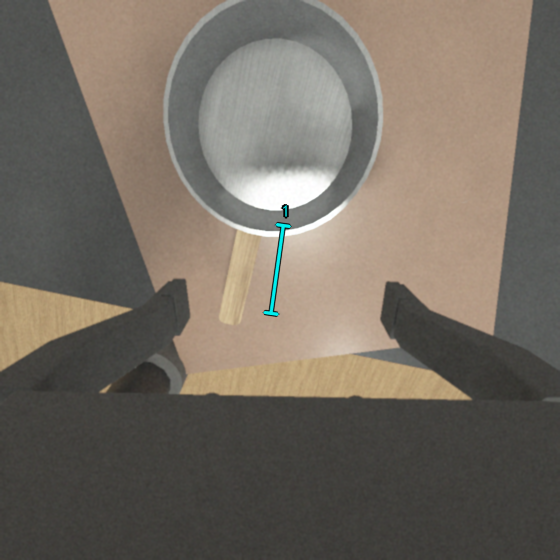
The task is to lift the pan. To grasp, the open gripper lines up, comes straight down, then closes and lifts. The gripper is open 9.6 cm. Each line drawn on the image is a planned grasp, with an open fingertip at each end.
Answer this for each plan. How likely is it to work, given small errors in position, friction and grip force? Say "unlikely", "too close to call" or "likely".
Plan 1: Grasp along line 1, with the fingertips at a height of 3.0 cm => unlikely
